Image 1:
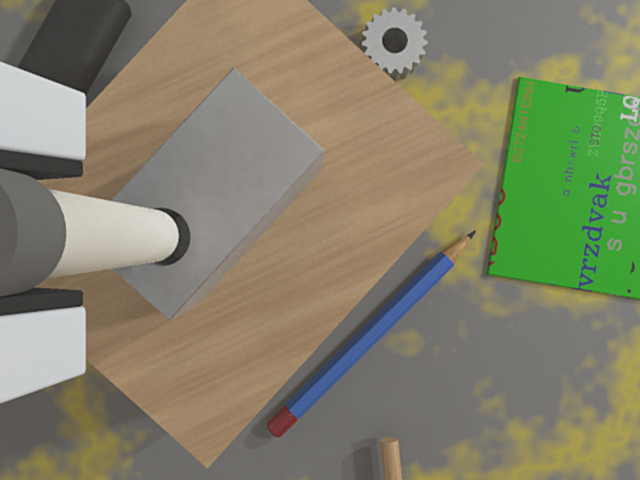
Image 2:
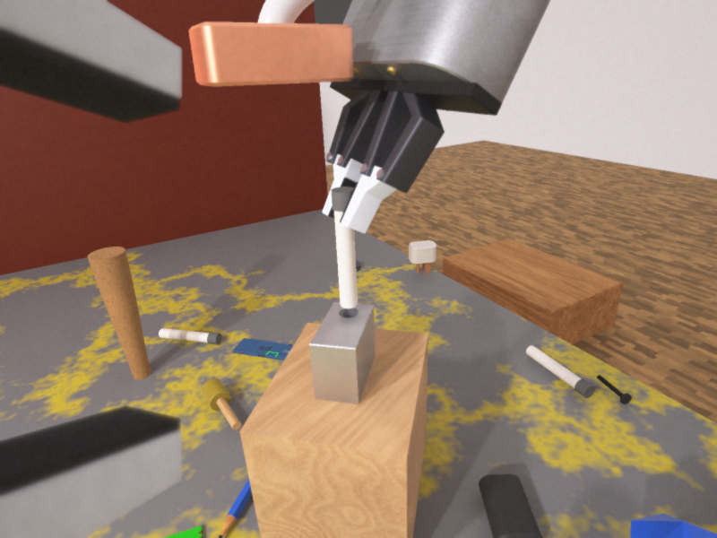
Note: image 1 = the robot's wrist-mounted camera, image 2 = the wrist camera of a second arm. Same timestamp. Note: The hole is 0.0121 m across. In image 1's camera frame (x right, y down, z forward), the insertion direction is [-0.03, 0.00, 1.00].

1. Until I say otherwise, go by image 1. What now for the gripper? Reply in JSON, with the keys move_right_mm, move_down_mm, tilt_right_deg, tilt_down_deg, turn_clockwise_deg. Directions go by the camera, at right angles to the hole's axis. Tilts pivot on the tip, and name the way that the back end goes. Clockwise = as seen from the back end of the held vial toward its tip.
{"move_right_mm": 0.3, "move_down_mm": 0.2, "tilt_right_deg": 0, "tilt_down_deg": 0, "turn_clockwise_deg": 0}

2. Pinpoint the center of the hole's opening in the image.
(161, 237)

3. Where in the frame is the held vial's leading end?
(153, 235)

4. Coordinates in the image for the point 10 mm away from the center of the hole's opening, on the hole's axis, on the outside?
(148, 236)

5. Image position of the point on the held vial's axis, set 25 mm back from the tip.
(113, 235)

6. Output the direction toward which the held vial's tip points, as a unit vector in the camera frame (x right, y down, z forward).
[-0.02, 0.00, 1.00]

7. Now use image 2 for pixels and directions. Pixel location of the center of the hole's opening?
(348, 312)

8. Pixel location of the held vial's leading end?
(349, 304)

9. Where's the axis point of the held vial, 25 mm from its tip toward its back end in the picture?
(346, 266)

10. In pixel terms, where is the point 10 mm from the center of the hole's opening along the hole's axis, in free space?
(348, 297)

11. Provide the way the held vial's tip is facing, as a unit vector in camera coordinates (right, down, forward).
[0.04, 0.91, 0.41]

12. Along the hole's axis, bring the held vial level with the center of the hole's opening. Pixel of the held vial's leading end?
(349, 312)

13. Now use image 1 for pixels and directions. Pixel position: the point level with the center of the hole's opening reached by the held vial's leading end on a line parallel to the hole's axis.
(159, 236)
